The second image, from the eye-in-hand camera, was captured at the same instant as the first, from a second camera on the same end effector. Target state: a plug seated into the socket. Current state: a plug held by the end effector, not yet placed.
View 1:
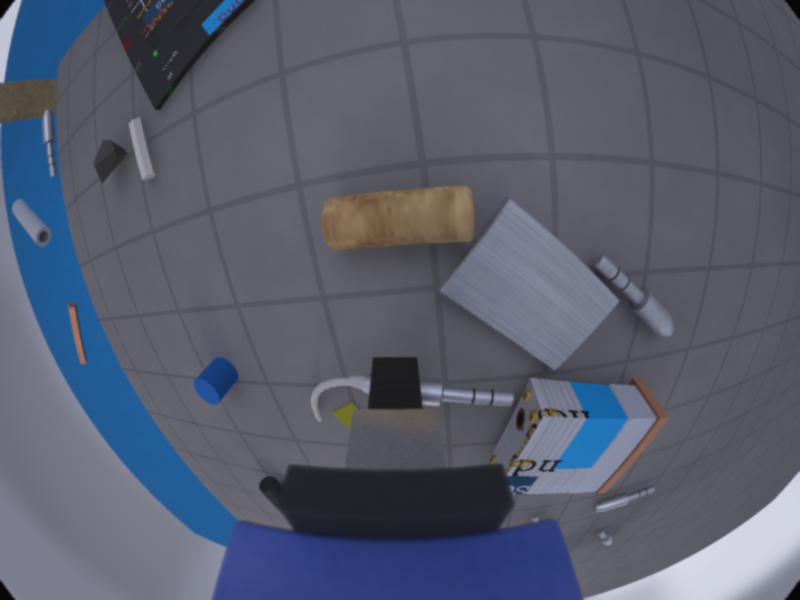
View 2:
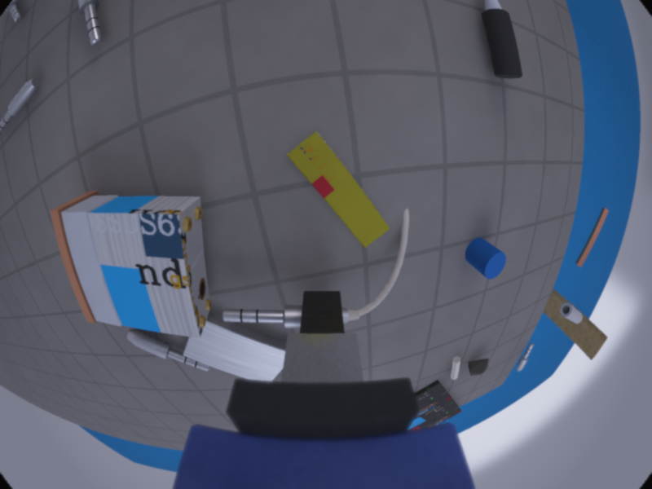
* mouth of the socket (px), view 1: (520, 419)
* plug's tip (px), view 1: (512, 398)
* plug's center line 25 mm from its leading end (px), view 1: (452, 394)
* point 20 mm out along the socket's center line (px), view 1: (477, 414)
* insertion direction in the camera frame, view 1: [0.99, 0.16, -0.05]
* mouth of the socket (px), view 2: (202, 288)
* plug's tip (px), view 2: (223, 314)
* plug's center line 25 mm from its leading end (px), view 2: (274, 316)
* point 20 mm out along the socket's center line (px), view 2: (244, 291)
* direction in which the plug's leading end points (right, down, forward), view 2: [-0.99, -0.02, -0.16]
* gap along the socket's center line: 9.1 mm
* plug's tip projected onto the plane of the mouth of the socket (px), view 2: (205, 313)
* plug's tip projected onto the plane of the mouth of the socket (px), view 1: (532, 400)
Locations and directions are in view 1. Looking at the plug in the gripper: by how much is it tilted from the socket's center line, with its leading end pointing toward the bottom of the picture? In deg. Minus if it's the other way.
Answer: -2.2
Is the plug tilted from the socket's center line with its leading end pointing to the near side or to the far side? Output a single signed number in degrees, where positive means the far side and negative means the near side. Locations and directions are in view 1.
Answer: -1.1
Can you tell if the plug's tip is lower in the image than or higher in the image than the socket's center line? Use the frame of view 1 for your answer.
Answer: higher
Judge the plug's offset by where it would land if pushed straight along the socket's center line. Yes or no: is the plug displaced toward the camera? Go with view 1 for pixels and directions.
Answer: Yes
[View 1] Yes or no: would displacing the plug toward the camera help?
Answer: No
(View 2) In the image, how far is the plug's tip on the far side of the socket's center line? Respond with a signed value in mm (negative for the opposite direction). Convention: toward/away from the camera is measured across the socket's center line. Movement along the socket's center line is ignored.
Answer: 6.7
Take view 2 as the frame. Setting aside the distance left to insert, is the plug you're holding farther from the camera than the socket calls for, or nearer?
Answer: Farther
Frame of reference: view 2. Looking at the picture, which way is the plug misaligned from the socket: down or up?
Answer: Down
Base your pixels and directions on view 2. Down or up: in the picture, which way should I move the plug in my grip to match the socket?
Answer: up
